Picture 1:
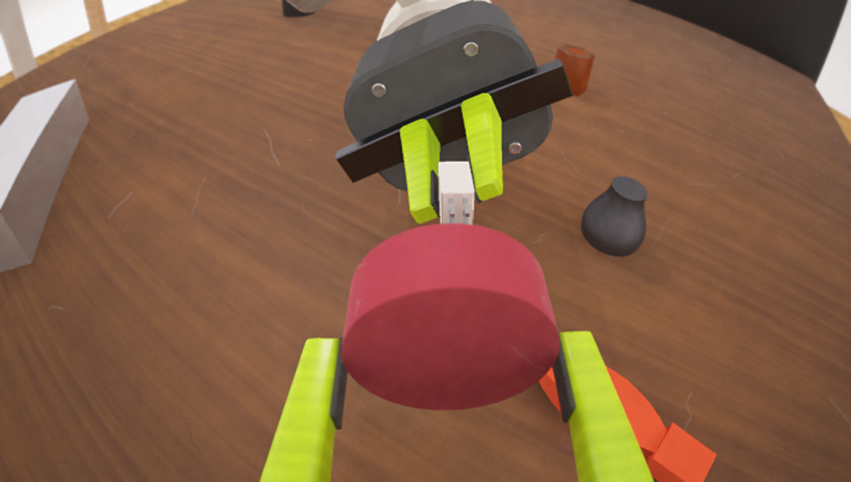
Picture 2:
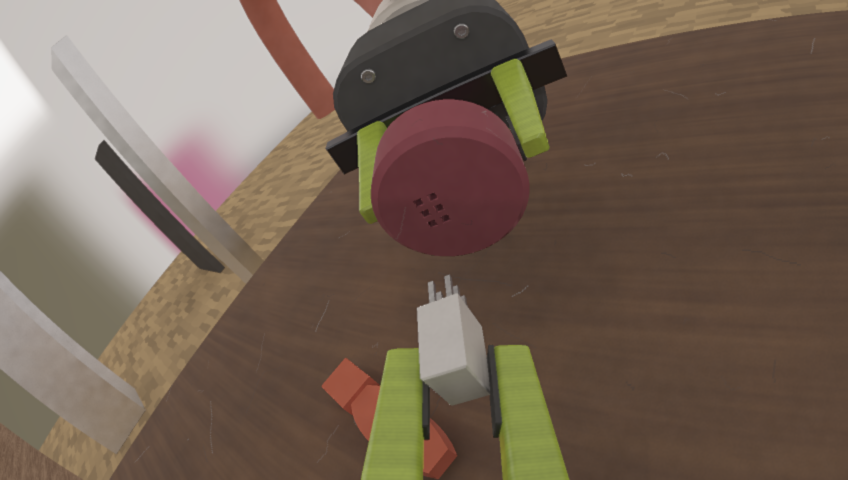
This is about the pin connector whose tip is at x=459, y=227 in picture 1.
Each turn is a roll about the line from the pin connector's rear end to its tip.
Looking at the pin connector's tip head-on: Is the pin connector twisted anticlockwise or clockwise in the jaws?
Clockwise
